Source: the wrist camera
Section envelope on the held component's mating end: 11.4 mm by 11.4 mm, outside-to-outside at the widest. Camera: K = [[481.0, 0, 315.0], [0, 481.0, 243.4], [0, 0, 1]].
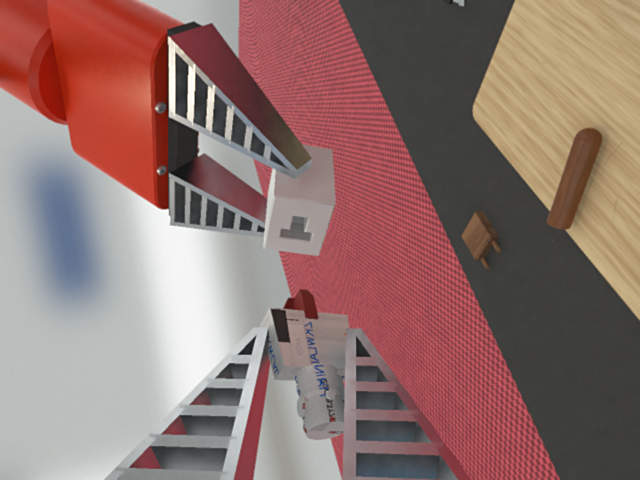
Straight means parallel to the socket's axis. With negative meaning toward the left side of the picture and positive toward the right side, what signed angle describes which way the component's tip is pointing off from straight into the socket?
-10.0°

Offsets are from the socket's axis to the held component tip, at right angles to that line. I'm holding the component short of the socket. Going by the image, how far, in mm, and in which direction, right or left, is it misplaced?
1.1 mm, right

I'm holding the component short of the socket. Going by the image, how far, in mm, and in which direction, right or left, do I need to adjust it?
1.1 mm, left

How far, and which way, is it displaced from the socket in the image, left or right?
1.1 mm right

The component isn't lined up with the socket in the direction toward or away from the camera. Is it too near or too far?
Too near

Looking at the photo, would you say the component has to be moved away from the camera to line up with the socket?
Yes

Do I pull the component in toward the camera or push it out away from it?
Push it out away from the camera, 1.7 mm.

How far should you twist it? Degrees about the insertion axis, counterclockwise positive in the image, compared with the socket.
+11.2

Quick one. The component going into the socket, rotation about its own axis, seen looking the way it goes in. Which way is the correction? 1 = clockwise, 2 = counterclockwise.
2
